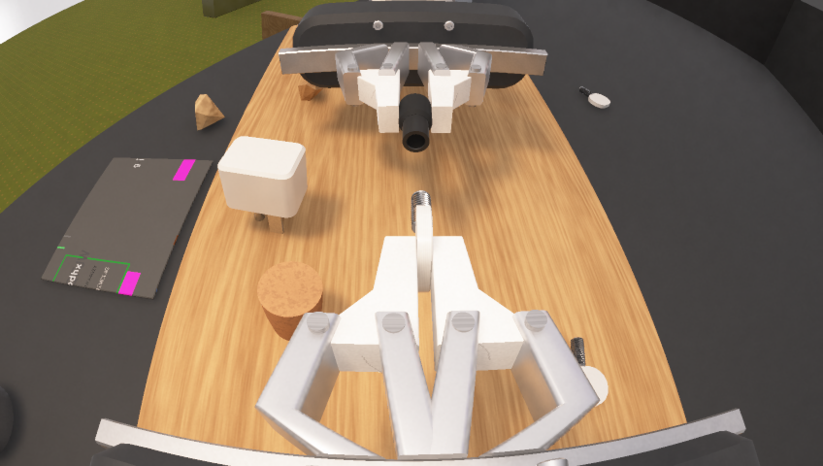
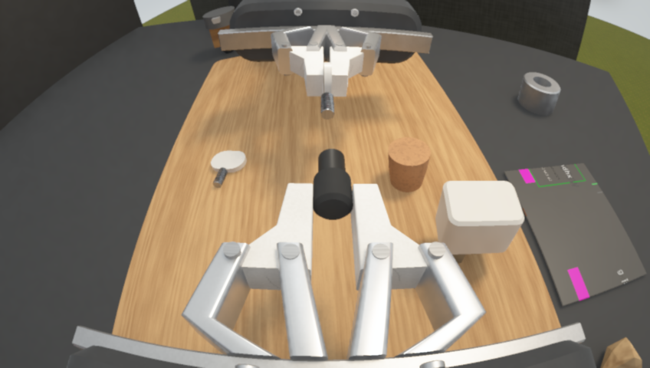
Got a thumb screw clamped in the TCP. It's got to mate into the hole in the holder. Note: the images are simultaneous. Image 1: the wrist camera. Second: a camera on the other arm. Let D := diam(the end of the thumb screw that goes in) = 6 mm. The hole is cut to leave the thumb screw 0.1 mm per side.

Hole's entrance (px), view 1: [415, 141]
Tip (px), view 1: [420, 197]
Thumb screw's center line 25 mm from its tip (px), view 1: [423, 260]
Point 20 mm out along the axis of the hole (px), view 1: [416, 181]
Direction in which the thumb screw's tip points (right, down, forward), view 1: [-0.01, -0.69, 0.73]
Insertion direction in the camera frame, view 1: [0.00, -0.76, 0.65]
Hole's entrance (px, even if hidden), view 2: [331, 159]
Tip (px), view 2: [327, 114]
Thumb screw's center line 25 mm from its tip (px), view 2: [326, 82]
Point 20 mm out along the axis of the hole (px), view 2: [330, 127]
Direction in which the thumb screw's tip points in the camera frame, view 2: [0.00, 0.77, -0.64]
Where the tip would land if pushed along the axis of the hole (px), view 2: [328, 157]
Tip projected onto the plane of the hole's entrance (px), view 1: [418, 139]

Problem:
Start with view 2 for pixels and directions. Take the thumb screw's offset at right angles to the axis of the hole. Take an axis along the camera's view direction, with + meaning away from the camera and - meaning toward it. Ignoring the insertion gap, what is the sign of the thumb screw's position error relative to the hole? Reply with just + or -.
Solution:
-

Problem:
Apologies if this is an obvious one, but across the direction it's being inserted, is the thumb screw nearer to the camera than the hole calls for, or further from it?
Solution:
nearer

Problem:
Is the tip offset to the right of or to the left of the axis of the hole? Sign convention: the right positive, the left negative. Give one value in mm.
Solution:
-1.0

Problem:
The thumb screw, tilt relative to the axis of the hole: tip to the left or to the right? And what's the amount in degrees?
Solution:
0°

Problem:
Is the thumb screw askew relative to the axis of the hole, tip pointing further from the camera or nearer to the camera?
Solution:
Further
